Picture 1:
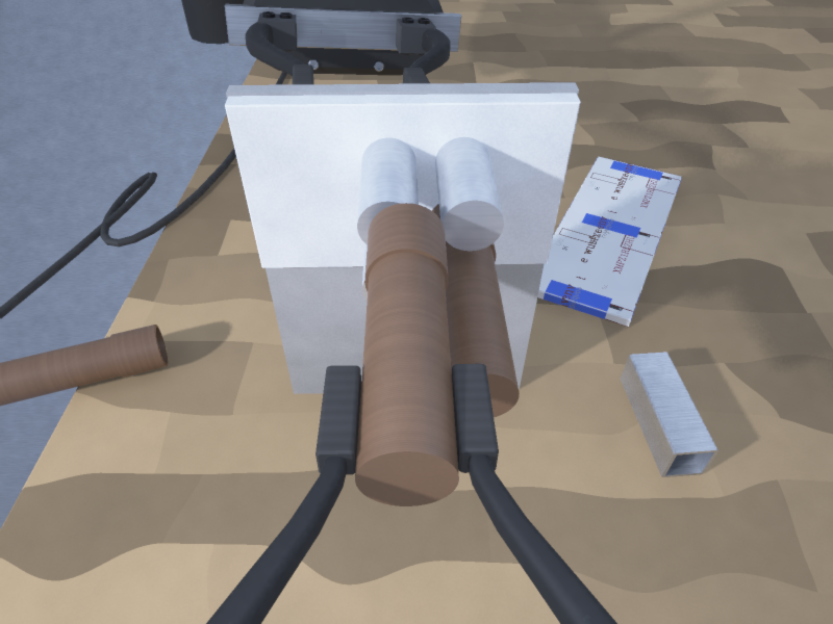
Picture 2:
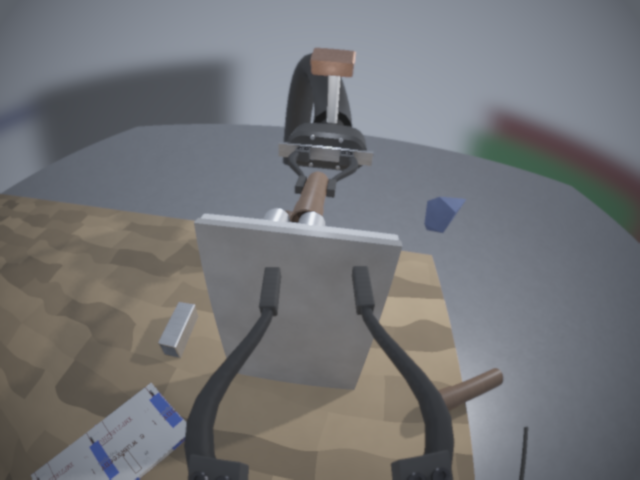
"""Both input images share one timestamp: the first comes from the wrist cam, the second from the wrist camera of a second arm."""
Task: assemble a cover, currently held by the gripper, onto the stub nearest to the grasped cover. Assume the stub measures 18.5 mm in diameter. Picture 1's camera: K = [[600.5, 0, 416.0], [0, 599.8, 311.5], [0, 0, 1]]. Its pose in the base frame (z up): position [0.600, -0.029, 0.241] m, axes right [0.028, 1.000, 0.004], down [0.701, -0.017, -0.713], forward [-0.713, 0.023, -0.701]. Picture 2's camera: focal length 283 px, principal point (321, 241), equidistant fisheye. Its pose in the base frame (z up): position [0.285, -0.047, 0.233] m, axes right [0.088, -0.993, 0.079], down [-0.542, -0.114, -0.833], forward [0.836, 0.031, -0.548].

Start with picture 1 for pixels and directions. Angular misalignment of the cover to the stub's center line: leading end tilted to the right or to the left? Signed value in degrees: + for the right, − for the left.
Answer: +0.9
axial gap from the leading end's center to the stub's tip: 2 mm
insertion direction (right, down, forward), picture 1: [-0.03, -0.70, 0.71]
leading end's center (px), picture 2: (304, 223)
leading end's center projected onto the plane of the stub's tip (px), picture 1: (406, 230)
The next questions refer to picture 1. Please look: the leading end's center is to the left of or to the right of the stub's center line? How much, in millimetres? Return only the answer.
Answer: 5 mm right
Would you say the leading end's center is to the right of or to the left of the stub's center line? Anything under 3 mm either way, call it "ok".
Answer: right
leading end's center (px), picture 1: (406, 234)
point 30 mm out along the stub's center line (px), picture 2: (316, 205)
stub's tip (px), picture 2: (311, 224)
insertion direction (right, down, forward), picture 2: [-0.09, 0.54, -0.84]
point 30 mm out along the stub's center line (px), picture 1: (388, 297)
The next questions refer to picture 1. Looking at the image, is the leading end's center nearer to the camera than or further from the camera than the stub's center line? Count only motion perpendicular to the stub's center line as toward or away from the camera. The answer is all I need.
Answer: further
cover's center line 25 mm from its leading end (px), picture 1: (406, 291)
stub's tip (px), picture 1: (388, 227)
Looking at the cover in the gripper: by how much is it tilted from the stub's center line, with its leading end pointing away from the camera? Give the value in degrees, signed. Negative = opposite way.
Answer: +0.7
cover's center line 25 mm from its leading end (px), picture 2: (309, 207)
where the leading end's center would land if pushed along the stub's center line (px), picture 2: (304, 224)
